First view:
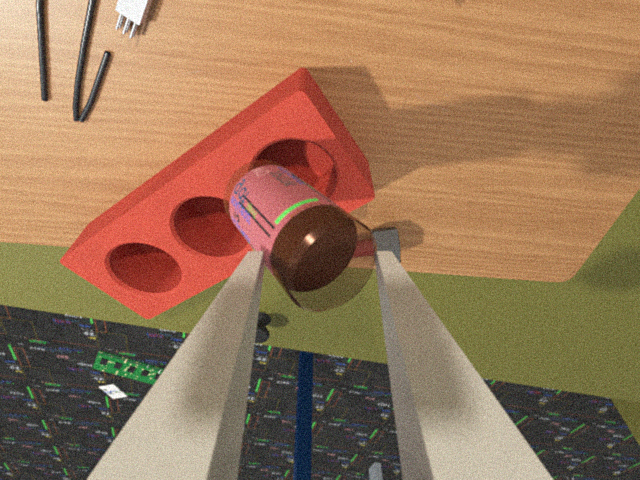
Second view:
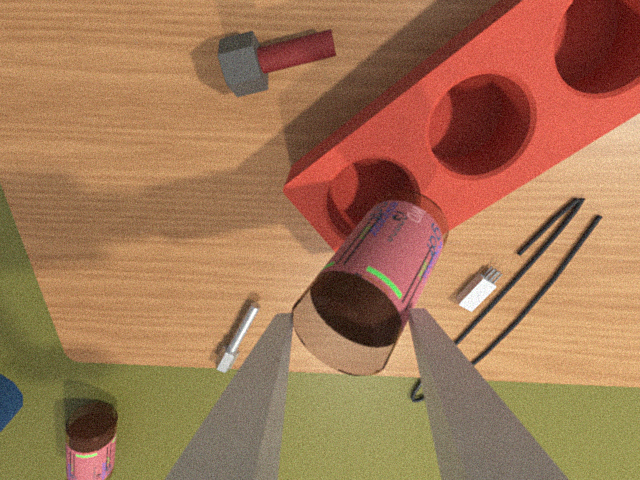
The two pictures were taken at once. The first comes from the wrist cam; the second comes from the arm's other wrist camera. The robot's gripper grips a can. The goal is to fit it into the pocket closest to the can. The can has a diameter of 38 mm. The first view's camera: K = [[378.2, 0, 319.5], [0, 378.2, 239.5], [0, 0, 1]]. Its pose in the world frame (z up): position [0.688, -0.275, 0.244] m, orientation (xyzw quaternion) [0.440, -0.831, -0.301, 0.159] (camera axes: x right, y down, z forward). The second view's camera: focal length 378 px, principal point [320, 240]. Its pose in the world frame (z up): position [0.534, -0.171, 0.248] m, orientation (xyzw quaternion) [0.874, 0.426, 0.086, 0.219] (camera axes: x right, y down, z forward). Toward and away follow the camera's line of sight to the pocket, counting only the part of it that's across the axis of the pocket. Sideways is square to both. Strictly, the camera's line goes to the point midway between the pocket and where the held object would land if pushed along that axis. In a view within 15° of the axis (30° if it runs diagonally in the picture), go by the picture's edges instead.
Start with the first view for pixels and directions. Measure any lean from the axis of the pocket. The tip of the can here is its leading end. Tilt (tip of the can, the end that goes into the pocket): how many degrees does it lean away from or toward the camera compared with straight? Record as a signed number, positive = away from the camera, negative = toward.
16.3°
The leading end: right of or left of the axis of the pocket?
Left
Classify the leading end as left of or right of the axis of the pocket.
Left
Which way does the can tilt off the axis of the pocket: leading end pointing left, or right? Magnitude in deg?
25.7 degrees left
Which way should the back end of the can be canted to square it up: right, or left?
It should be canted left.
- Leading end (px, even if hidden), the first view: [259, 195]
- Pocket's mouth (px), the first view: [294, 180]
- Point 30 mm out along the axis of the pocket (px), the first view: [291, 212]
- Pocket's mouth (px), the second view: [371, 203]
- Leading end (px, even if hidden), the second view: [410, 223]
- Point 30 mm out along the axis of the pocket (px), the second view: [376, 228]
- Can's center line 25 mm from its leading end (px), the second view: [390, 253]
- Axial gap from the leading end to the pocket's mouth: 19 mm
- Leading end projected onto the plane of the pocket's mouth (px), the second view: [403, 207]
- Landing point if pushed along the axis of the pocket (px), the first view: [263, 175]
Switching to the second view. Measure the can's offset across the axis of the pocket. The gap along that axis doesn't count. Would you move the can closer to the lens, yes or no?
Yes
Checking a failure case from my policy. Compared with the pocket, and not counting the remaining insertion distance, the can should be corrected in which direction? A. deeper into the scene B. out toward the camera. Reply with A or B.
B
